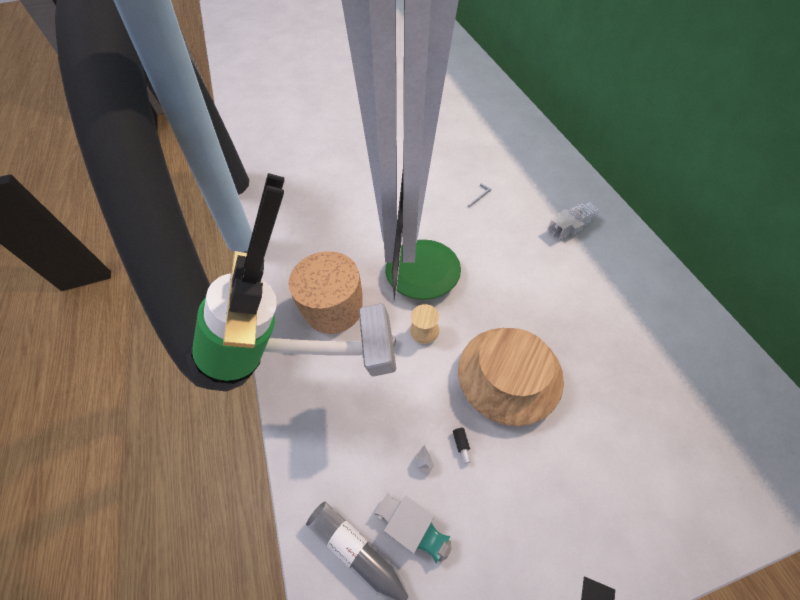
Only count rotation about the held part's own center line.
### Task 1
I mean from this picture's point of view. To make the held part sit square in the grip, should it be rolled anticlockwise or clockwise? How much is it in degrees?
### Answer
6° anticlockwise
